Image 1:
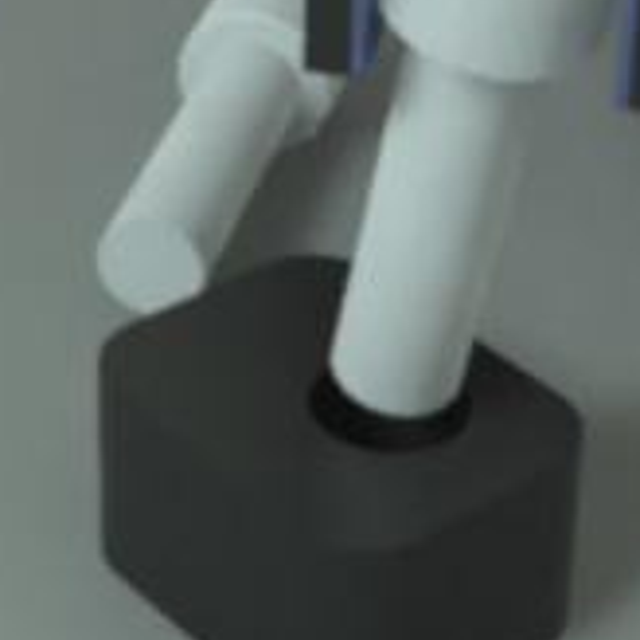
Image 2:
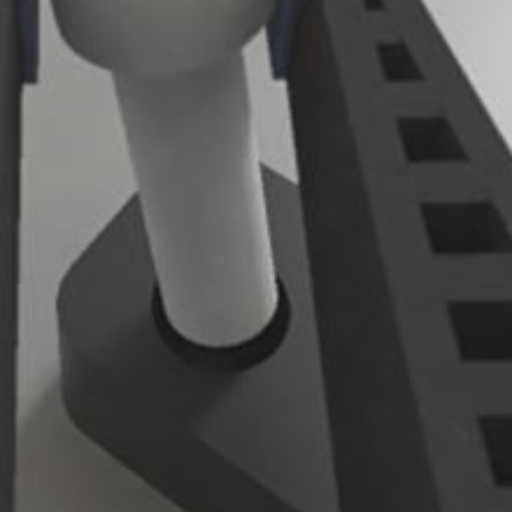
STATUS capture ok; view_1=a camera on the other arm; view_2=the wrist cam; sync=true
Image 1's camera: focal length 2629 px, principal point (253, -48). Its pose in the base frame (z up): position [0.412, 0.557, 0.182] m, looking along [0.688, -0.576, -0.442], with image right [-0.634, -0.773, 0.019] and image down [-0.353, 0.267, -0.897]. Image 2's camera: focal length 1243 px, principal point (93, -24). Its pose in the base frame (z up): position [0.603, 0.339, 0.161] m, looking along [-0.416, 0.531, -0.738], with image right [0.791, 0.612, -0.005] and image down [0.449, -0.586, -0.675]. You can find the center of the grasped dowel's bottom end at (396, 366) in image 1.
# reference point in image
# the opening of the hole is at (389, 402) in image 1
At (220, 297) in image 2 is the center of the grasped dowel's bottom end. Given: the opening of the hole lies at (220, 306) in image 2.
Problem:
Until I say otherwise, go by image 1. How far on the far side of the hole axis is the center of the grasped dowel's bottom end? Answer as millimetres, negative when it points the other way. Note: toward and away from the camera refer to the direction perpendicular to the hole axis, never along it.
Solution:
1
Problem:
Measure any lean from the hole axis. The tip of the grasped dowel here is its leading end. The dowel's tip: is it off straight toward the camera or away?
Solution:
Away, by 10°.
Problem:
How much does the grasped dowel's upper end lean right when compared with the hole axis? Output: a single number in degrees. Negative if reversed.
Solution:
8
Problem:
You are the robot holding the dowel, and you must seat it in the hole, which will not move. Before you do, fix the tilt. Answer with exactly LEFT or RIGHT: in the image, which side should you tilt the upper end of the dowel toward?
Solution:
LEFT
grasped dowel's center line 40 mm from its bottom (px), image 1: (476, 61)
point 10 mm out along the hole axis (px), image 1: (393, 319)
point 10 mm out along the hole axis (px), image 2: (226, 264)
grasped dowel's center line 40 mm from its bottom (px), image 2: (174, 49)
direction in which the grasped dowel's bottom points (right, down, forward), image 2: [0.17, 0.77, 0.62]
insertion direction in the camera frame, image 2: [0.01, 0.67, 0.74]
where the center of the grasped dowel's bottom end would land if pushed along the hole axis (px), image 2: (218, 313)
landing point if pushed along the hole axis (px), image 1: (394, 398)
